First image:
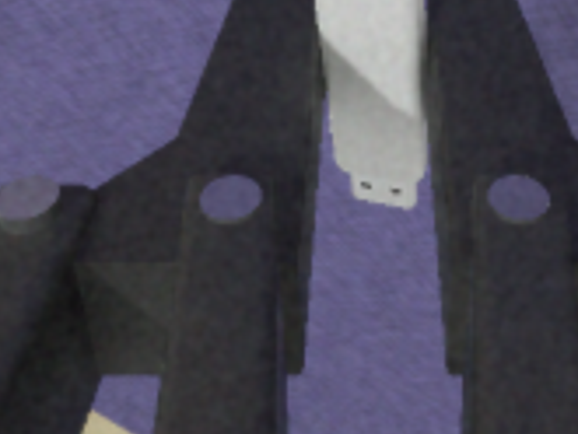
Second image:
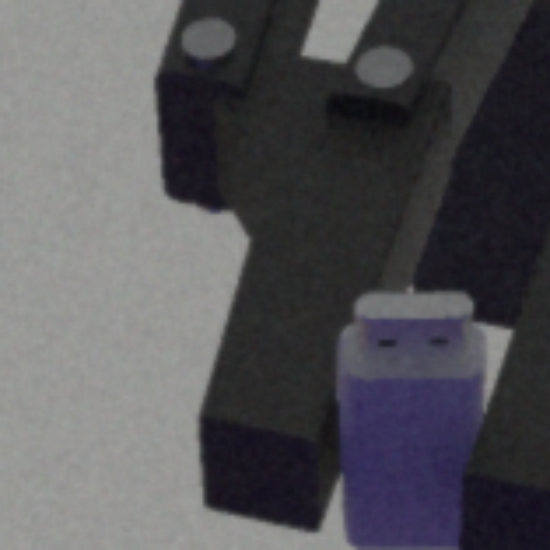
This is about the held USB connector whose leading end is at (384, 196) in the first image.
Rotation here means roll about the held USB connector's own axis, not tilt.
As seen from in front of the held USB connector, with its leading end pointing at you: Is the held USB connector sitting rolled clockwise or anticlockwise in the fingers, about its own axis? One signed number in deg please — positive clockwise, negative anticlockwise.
-14.9
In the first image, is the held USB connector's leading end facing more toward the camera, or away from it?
away
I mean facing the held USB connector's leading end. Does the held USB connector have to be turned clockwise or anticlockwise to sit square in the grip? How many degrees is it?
14.9° clockwise
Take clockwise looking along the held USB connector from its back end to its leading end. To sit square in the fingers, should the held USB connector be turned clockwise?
no
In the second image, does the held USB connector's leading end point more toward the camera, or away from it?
toward
